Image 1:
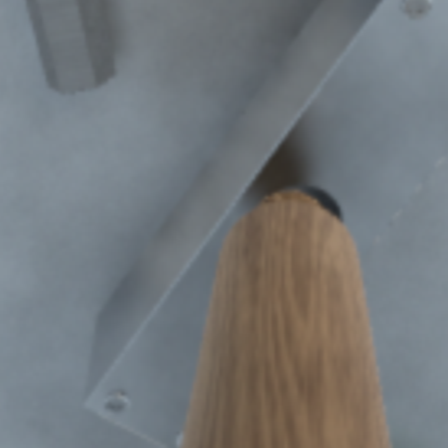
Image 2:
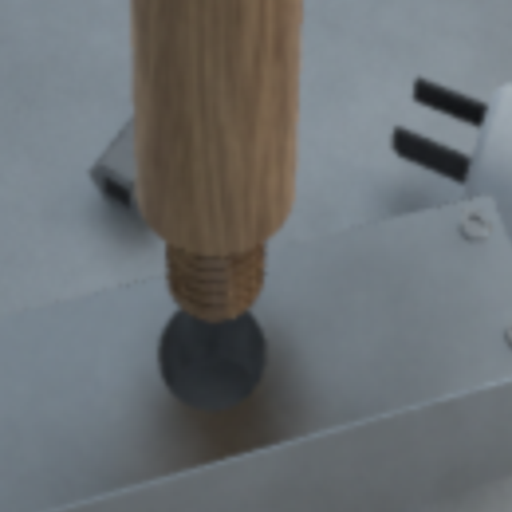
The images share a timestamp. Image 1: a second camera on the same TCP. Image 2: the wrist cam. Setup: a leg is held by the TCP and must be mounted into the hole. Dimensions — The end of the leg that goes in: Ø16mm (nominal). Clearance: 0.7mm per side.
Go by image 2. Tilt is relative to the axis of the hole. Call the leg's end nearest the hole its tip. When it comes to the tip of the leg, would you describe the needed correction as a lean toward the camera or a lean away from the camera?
Away
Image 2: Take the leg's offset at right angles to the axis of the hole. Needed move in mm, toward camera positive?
5.8 mm
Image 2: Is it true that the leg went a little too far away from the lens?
Yes
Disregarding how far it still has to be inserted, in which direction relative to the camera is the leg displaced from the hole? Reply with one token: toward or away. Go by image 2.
away
